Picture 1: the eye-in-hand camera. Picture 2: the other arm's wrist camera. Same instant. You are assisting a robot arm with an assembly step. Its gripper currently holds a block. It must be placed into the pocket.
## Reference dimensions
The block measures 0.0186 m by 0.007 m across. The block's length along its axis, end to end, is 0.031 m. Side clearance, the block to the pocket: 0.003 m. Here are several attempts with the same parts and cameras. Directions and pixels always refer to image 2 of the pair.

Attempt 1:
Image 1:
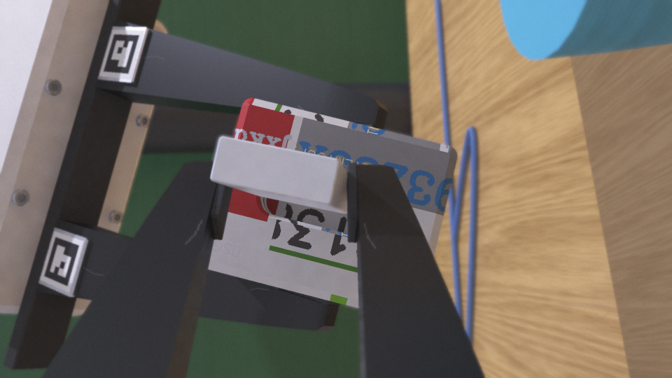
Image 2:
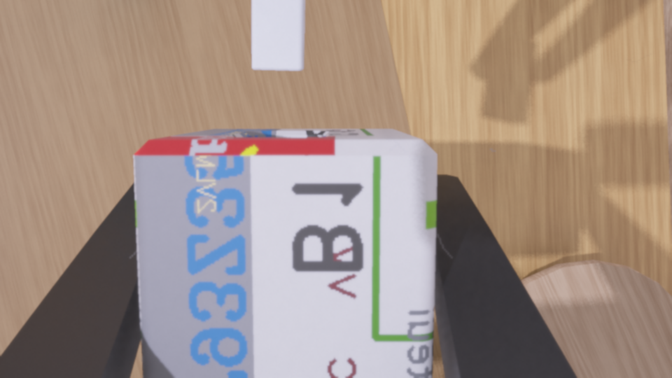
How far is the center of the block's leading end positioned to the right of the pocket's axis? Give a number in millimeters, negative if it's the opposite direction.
-0.3

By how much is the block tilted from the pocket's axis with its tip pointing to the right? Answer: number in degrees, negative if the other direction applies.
-1.1

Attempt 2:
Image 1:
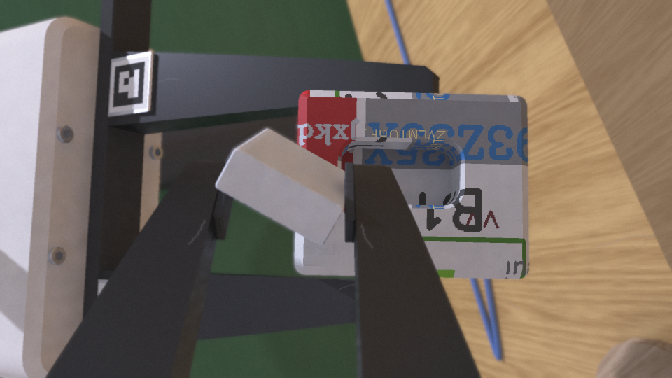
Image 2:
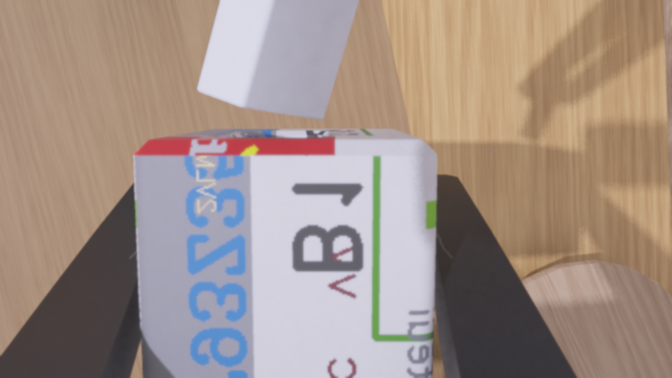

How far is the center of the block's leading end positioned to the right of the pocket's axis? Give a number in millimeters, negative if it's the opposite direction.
-2.4

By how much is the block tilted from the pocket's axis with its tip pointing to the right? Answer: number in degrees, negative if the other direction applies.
-16.6
